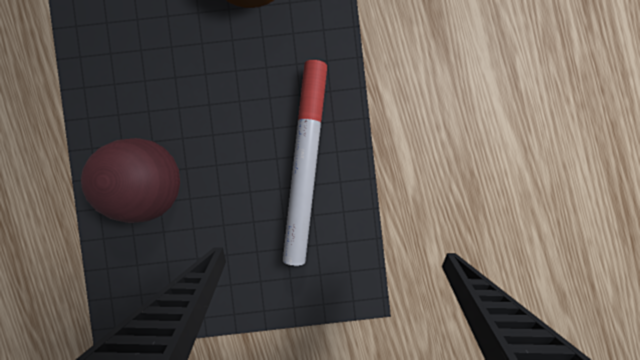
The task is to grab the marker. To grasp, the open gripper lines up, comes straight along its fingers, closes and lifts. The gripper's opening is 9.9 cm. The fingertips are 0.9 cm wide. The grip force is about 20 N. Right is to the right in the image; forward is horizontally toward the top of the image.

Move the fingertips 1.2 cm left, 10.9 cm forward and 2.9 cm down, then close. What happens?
The fingers miss it, and close on air.
